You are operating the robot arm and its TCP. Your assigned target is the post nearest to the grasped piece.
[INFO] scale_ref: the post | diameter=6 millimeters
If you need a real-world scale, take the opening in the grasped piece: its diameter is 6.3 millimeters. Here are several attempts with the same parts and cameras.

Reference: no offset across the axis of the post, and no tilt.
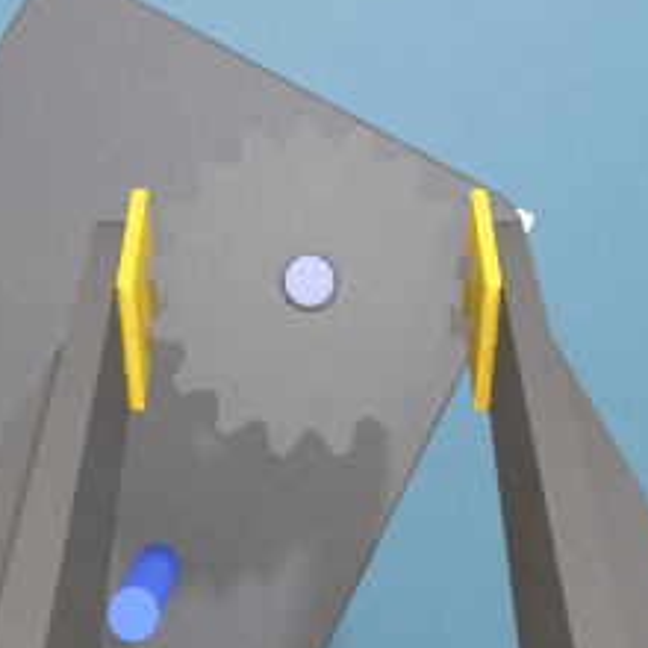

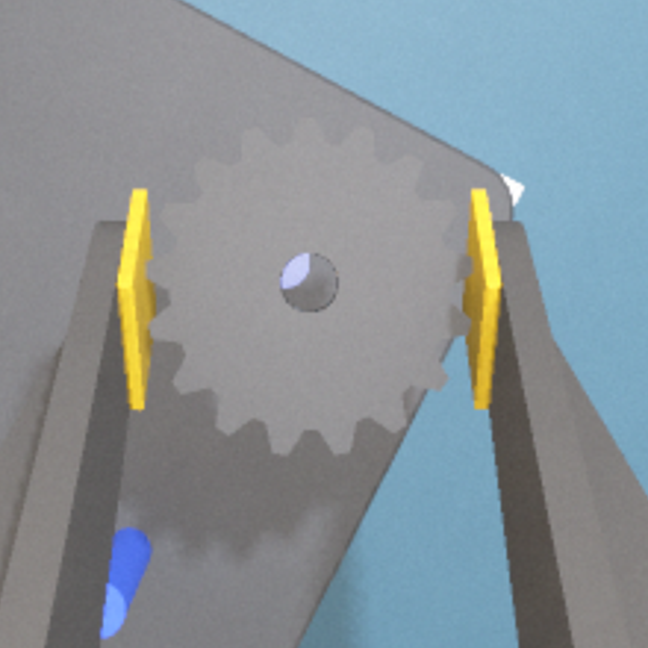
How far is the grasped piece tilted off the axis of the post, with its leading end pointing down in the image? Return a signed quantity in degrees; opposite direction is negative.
3
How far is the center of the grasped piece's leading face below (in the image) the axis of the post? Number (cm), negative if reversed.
0.2
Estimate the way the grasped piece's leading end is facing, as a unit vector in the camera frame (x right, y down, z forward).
[0.00, 0.22, 0.98]

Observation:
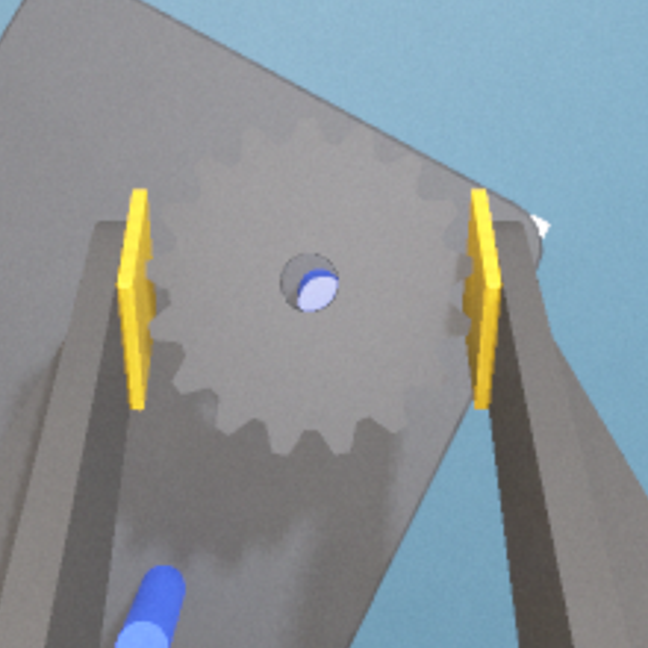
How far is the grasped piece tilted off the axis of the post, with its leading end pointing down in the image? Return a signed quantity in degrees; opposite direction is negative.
2
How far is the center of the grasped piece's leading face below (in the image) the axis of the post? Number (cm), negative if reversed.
-0.3
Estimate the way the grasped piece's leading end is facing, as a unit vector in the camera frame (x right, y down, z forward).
[0.00, 0.22, 0.98]
